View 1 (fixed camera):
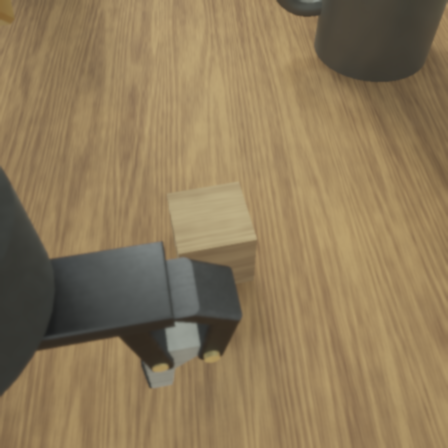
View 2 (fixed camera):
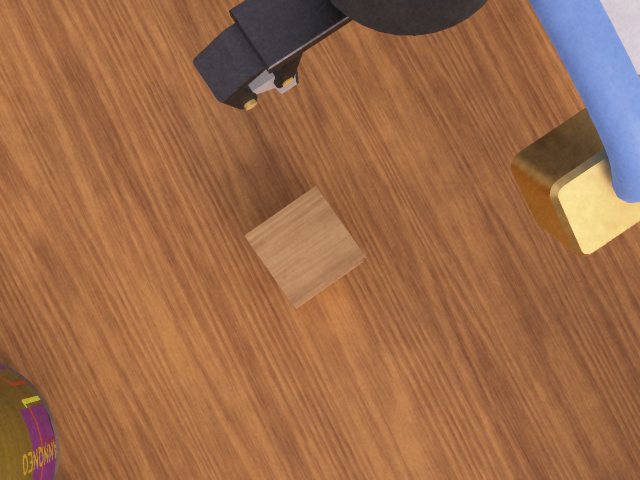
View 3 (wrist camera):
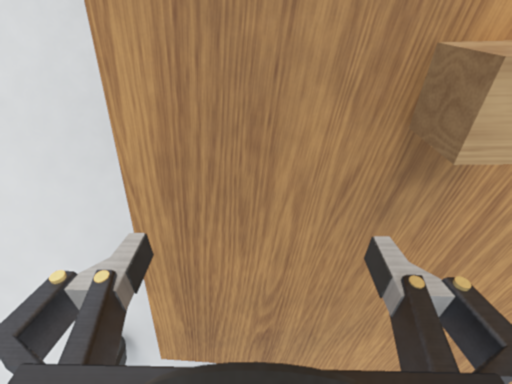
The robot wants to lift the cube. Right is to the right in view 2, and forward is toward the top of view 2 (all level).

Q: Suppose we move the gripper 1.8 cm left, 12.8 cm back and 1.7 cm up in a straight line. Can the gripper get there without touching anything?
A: Yes.
